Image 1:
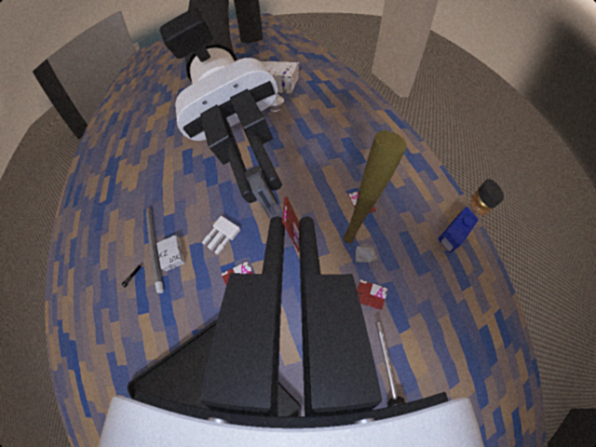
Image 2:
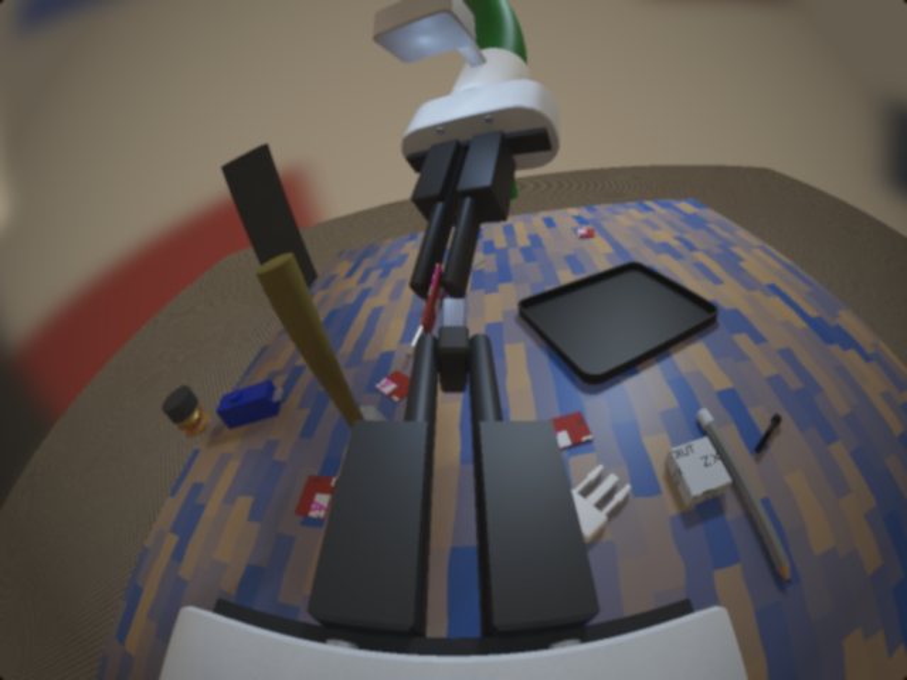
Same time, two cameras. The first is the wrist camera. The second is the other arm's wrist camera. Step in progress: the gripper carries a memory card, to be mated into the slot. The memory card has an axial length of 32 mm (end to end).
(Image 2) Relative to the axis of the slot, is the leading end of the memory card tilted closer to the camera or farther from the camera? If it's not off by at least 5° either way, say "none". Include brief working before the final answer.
Leading end at (425, 334)
30 mm back along its center line: (439, 279)
If it were straight, that would be at (428, 289)
The difference has a component of 12.6 px closer to the camera
At about 1.39 px/mm, that's 12.6 / 1.39 = 9.1 mm
Its tail end leans asin(9.1 / 30) = 18° that way, so its leading end points farther from the camera
Answer: Farther
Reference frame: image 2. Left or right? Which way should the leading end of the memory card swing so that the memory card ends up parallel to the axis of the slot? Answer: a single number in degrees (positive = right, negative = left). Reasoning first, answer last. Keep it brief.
Leading end at (425, 334)
30 mm back along its center line: (439, 279)
If it were straight, that would be at (428, 289)
The difference has a component of 11.1 px right
At about 1.94 px/mm, that's 11.1 / 1.94 = 5.7 mm
Its tail end leans asin(5.7 / 30) = 11° that way, so its leading end points left
Answer: 11
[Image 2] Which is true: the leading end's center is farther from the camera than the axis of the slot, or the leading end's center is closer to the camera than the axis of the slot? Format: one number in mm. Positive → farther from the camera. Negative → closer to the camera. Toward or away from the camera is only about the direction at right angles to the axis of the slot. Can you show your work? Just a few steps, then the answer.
Image 2: leading end at (425, 334), slot at (453, 323)
Image 1: leading end at (292, 210), slot at (267, 204)
Let g be the gap along the axis, d the offset away from image 2's camera, and s the offset to the right in image 2
s ≈ -12.3 mm
In image 2 it looks -5.1 mm out along the axis: 0.77 g - 0.64 d - 0.03 s = -5.1
In image 1 it looks 10.4 mm out along the axis: 0.64 g + 0.75 d + 0.16 s = 10.4
Solving: g = 3.9 mm, d = 13.2 mm
Answer: 13.2
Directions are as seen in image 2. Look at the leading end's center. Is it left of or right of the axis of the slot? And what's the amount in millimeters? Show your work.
Leading end at (425, 334), slot at (453, 323)
Gap along the axis ≈ 3.8 mm
Pushed straight in, it lands at (425, 340)
Its miss has a component of 27.4 px left
Scale that way ≈ 2.22 px/mm
Offset = 27.4 / 2.22 = 12.3 mm
Answer: 12.3 mm left
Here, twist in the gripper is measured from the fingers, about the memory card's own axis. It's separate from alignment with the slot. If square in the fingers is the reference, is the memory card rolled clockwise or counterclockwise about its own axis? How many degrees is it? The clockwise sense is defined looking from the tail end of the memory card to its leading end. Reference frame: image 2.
23° counterclockwise
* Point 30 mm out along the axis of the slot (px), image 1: (278, 234)
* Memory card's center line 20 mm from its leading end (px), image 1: (292, 226)
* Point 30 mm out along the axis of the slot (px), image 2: (453, 276)
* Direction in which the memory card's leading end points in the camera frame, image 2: [-0.21, 0.92, -0.33]
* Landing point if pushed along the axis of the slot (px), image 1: (290, 207)
